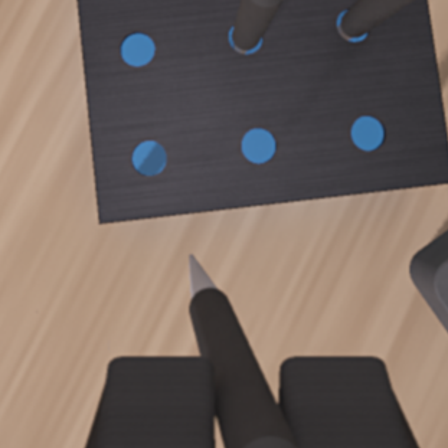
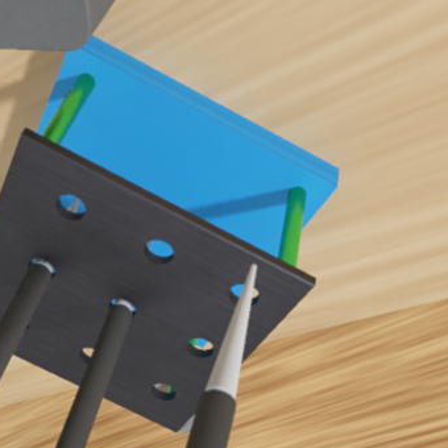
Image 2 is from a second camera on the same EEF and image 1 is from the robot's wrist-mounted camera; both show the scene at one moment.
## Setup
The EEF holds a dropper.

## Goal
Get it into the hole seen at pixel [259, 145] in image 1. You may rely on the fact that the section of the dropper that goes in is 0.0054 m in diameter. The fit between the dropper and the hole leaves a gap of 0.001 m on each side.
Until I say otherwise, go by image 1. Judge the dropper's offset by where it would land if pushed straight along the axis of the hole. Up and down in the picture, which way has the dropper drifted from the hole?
Down
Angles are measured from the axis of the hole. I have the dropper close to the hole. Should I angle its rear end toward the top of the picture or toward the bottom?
Top
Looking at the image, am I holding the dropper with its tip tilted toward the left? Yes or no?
Yes
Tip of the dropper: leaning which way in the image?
Left
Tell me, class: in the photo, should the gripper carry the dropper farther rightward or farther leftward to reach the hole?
It should carry it farther rightward.
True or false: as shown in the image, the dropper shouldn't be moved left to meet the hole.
True
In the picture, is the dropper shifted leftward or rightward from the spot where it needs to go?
It's shifted leftward.
